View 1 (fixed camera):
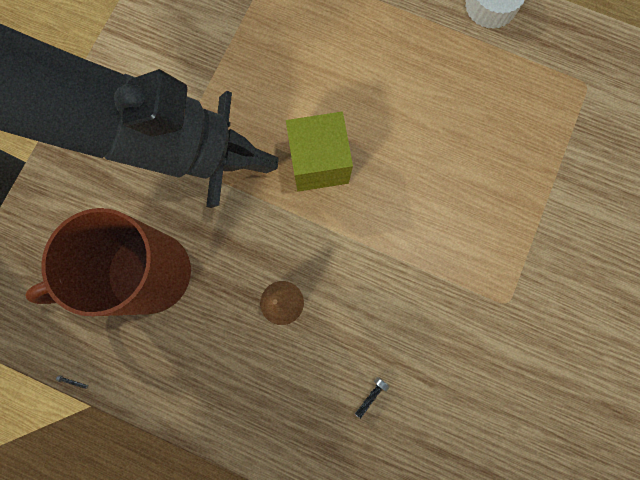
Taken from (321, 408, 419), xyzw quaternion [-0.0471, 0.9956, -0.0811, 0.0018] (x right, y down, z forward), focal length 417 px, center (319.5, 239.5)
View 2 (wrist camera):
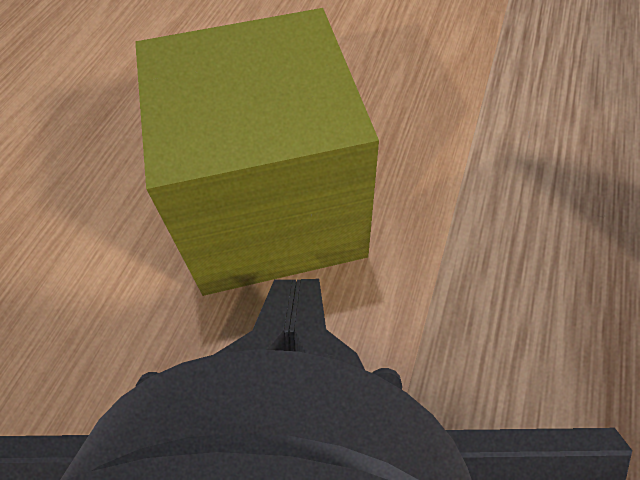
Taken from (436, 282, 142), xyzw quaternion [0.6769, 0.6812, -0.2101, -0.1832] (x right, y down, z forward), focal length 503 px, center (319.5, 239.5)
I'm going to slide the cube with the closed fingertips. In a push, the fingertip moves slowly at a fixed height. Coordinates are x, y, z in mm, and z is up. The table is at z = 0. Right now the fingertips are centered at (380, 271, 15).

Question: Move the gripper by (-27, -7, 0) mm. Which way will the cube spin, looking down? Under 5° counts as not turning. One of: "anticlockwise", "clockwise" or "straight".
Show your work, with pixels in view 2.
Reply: The push goes from (298, 314) to (279, 232).
In view 2, it goes mostly up.
The center of mass is at (260, 157). Projected to the push's height, it's at (265, 182).
The push's line passes through the center of mass.
Pushing up, through the center of mass, slides it with almost no turn.
Answer: straight
